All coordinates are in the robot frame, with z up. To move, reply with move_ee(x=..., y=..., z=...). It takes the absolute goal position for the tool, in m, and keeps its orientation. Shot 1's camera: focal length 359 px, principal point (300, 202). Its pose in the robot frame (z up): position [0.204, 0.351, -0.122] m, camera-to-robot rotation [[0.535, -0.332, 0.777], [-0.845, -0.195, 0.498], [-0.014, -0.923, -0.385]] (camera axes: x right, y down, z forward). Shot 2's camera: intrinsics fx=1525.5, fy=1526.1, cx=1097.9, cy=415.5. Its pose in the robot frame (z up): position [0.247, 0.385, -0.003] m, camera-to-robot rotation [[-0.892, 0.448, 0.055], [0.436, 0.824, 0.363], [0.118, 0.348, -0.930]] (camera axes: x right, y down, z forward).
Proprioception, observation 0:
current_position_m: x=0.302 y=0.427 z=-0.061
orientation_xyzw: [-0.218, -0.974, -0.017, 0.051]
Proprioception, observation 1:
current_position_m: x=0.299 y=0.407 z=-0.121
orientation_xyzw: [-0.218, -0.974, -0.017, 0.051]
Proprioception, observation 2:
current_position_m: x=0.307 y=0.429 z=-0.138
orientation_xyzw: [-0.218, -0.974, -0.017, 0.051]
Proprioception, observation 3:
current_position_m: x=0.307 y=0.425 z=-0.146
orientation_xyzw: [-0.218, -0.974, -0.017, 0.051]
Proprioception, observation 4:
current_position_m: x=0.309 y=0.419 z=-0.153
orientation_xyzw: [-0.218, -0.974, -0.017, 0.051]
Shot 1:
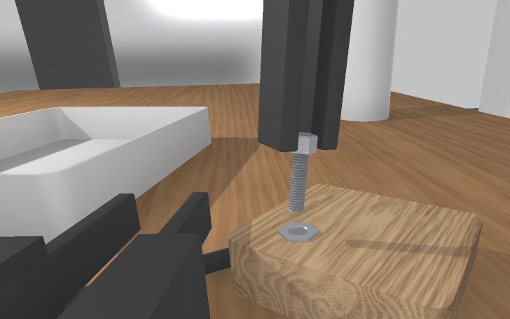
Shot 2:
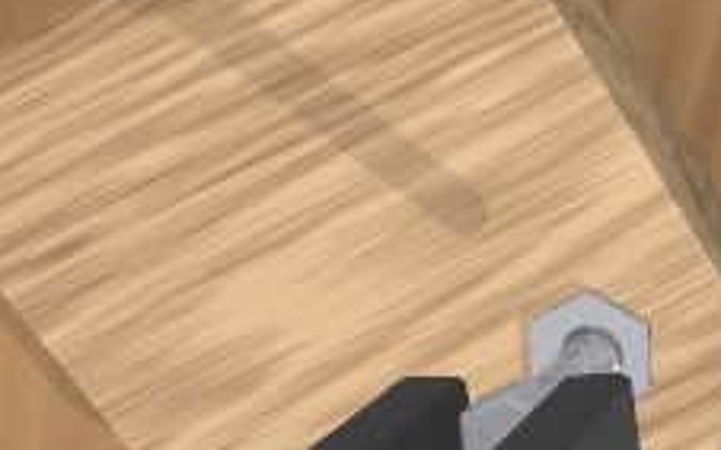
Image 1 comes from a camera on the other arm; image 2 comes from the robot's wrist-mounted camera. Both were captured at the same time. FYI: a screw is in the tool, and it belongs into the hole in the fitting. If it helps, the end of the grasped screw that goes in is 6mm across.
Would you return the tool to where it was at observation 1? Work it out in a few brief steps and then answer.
Now at x=0.309 y=0.419 z=-0.153
Move by x=-0.010 y=-0.012 z=0.032
x: 0.309 - 0.010 = 0.299
y: 0.419 - 0.012 = 0.407
z: -0.153 + 0.032 = -0.121
So: move_ee(x=0.299, y=0.407, z=-0.121)

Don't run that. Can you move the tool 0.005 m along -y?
move_ee(x=0.309, y=0.414, z=-0.153)

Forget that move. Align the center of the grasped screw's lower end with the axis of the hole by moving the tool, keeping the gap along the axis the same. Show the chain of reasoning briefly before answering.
Now at x=0.309 y=0.419 z=-0.153
Move by x=0.004 y=0.002 z=0.000
x: 0.309 + 0.004 = 0.313
y: 0.419 + 0.002 = 0.421
z: -0.153 + 0.000 = -0.153
So: move_ee(x=0.313, y=0.421, z=-0.153)
